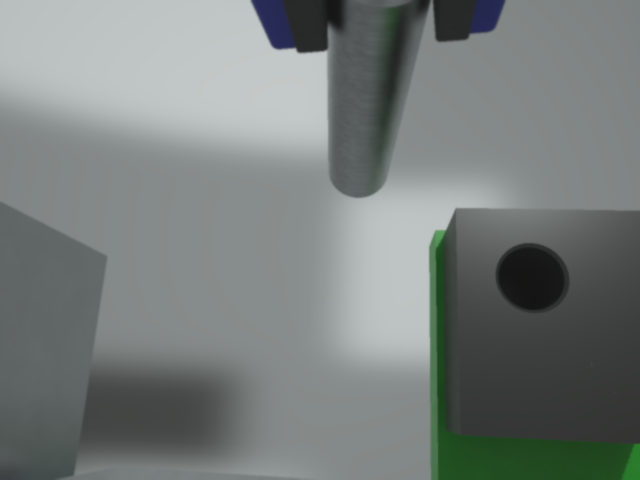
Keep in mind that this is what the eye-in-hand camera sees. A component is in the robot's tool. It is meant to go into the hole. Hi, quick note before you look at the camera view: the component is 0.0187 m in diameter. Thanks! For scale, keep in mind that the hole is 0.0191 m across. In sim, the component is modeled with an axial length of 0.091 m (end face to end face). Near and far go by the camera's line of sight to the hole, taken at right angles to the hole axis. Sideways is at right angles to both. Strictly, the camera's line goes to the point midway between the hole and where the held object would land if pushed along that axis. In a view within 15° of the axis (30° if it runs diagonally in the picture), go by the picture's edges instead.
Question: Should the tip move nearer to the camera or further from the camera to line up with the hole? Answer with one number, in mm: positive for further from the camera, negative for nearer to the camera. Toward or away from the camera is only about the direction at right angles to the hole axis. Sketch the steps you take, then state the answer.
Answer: Tip at [358, 171], hole at [532, 277]
Gap along the axis ≈ 1.5 mm
Pushed straight in, it lands at [358, 173]
Its miss has a component of 34.2 px further from the camera
Scale that way ≈ 3.11 px/mm
Offset = 34.2 / 3.11 = 11.0 mm
Answer: -11.0

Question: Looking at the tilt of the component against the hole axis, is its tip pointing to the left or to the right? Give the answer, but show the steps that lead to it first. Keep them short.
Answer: Tip at [358, 171]
50 mm back along its center line: [367, 87]
If it were straight, that would be at [354, 87]
The difference has a component of 12.2 px to the right
At about 4.23 px/mm, that's 12.2 / 4.23 = 2.9 mm
Its tail end leans asin(2.9 / 50) = 3° that way, so its tip points to the left
Answer: Left

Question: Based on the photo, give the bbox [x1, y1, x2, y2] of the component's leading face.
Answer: [333, 149, 382, 194]

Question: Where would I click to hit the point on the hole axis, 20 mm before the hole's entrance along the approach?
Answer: [553, 260]

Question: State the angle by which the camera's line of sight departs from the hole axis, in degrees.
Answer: 20°

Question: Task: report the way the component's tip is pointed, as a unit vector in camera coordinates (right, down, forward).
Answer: [0.02, 0.28, 0.96]

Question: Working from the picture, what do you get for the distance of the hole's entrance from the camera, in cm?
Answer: 17.9 cm

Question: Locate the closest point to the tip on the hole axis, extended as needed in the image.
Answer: [533, 276]
